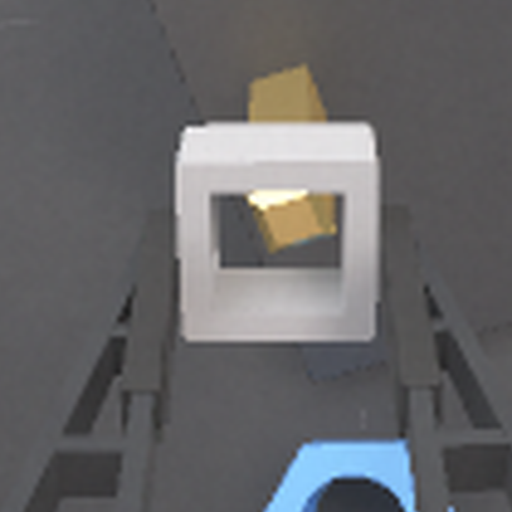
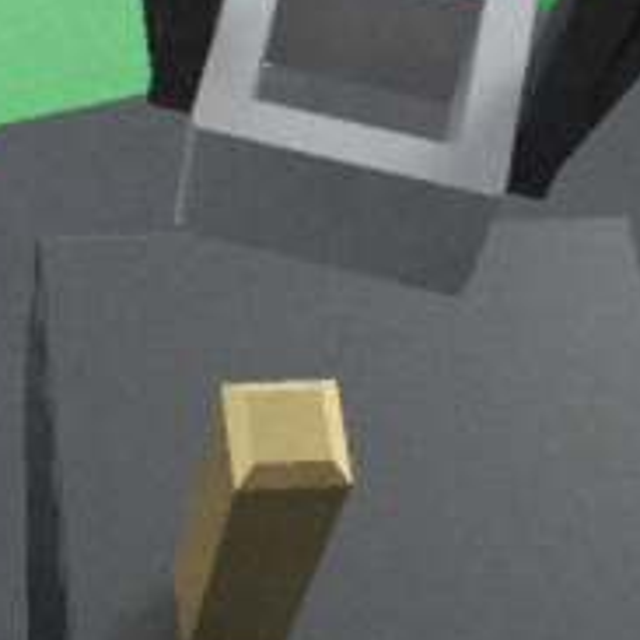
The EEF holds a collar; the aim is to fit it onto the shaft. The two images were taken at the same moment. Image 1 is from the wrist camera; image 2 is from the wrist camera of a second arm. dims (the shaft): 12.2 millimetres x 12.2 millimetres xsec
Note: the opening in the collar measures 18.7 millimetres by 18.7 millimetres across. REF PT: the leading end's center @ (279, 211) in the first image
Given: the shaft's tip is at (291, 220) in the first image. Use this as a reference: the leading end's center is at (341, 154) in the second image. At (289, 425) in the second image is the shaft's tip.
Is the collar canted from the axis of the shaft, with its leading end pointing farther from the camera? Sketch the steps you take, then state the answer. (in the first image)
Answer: Leading end at (279, 211)
10 mm back along its center line: (278, 239)
If it were straight, that would be at (279, 245)
The difference has a component of 5.3 px closer to the camera
At about 6.08 px/mm, that's 5.3 / 6.08 = 0.9 mm
Its tail end leans asin(0.9 / 10) = 5° that way, so its leading end points farther from the camera
=> yes
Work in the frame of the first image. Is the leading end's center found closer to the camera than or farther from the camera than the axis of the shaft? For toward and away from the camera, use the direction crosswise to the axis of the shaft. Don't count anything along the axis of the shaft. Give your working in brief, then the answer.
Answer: The first image: leading end at (279, 211), shaft at (291, 220)
The second image: leading end at (341, 154), shaft at (289, 425)
Let g be the gap along the axis, d the offset away from the first image's camera, and s the offset to the right in the first image
s ≈ -1.9 mm
In the first image it looks -1.5 mm out along the axis: 0.49 g + 0.87 d + 0.01 s = -1.5
In the second image it looks 26.2 mm out along the axis: 0.48 g - 0.87 d + 0.08 s = 26.2
Solving: g = 25.6 mm, d = -16.1 mm
=> closer
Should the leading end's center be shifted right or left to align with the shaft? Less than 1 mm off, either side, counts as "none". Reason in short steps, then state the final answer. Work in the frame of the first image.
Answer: Leading end at (279, 211), shaft at (291, 220)
Gap along the axis ≈ 25.8 mm
Pushed straight on, it lands at (278, 137)
Its miss has a component of 11.5 px left
Scale that way ≈ 5.91 px/mm
Offset = 11.5 / 5.91 = 1.9 mm
=> right
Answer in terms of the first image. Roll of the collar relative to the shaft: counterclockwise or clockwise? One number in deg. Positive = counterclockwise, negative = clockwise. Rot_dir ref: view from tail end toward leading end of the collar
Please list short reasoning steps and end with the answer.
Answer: Across its leading end, its midline runs from (186, 212) to (372, 210)
Matched to the shaft, that would run from (193, 239) to (367, 182)
So it's rolled about 19° clockwise
=> -19
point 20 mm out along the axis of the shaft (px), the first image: (293, 282)
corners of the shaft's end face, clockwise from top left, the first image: (261, 208), (306, 194), (321, 233), (277, 247)
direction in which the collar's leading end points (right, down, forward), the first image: [0.01, -0.36, 0.93]
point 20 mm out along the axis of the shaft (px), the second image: (321, 329)
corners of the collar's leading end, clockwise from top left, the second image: (229, 20), (501, 82), (464, 300), (170, 230)
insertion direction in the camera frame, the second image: [-0.05, 0.49, 0.87]
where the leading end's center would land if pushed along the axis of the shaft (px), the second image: (299, 292)
